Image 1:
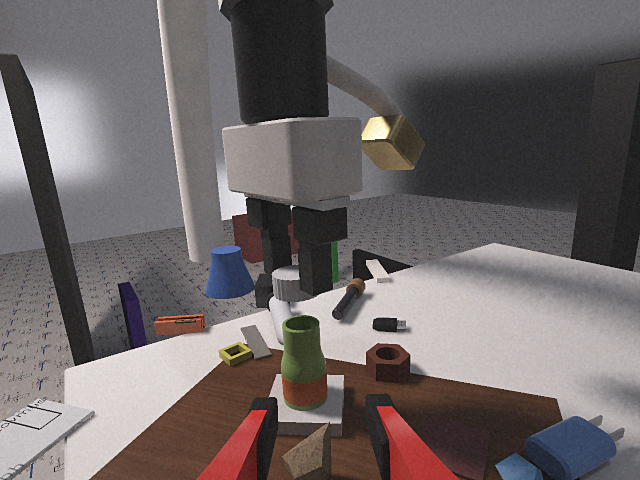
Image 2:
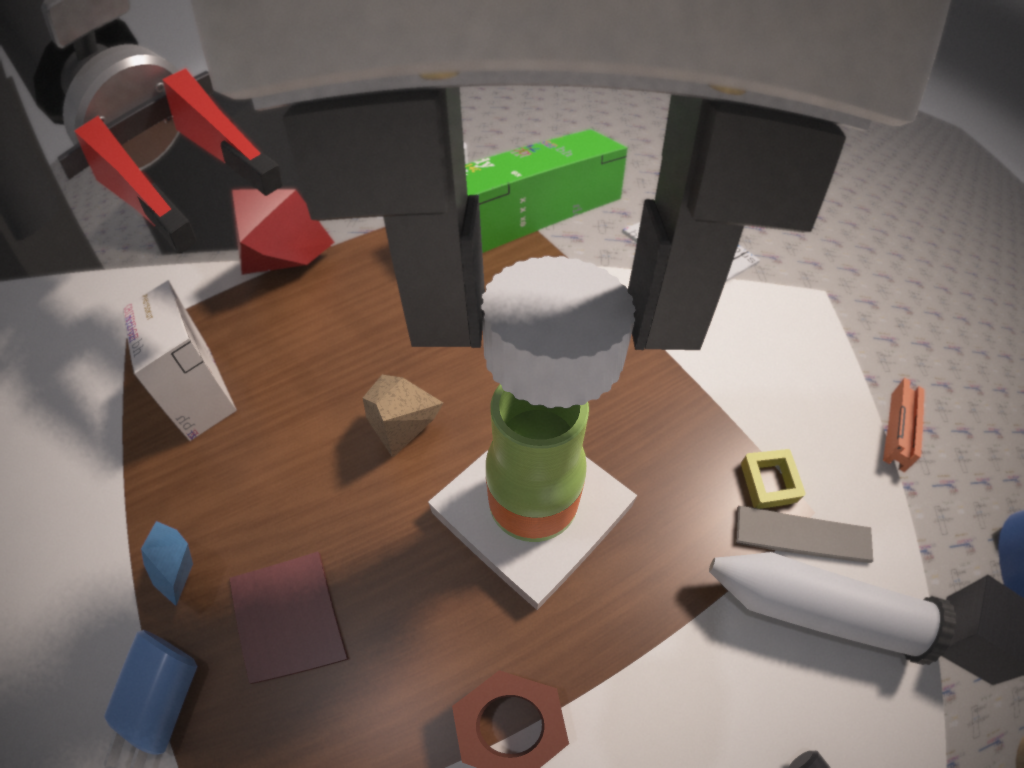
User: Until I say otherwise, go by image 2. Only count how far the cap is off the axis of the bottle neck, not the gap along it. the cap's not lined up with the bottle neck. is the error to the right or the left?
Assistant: to the right
